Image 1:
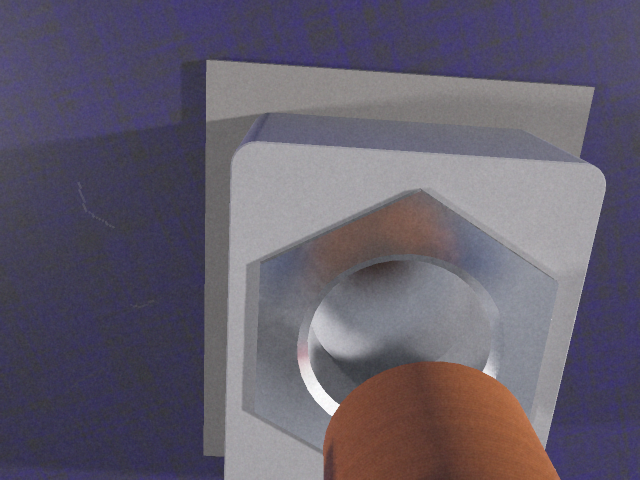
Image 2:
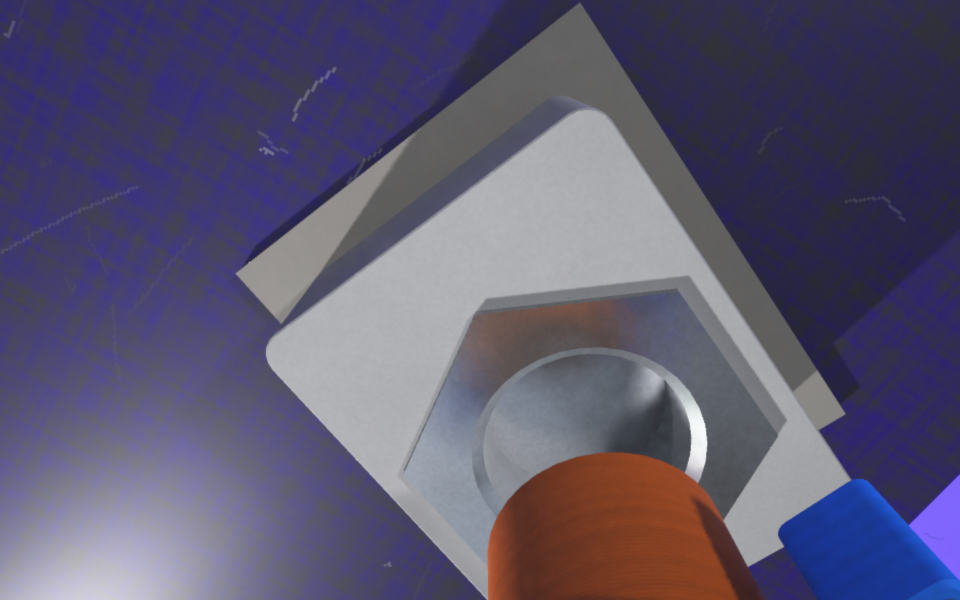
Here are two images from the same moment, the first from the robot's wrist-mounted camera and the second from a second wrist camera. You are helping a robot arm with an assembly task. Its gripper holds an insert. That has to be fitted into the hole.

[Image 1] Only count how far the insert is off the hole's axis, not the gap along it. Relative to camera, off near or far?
Far
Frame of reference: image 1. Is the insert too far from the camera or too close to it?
Too far from the camera, by 2.1 mm.
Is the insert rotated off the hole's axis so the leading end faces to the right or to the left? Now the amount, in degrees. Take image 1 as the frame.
0.1° right
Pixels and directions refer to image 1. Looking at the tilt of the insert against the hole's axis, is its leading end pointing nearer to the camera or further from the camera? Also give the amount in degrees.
0.1° nearer
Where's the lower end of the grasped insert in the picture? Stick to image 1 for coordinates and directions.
(426, 451)
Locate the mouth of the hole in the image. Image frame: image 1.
(400, 350)
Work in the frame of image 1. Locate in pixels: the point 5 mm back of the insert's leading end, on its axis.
(432, 474)
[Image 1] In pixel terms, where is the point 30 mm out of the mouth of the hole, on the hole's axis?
(427, 455)
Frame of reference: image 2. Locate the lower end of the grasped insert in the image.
(605, 555)
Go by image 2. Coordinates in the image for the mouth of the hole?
(588, 455)
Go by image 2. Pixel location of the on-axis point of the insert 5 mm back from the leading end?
(612, 582)
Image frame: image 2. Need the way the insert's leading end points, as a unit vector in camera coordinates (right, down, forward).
[0.00, -0.33, 0.94]
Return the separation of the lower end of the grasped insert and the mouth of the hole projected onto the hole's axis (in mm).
26.6
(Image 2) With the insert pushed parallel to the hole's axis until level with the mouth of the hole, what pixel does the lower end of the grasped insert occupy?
(578, 449)
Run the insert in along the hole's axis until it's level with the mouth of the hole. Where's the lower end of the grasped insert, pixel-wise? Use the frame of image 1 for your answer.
(403, 359)
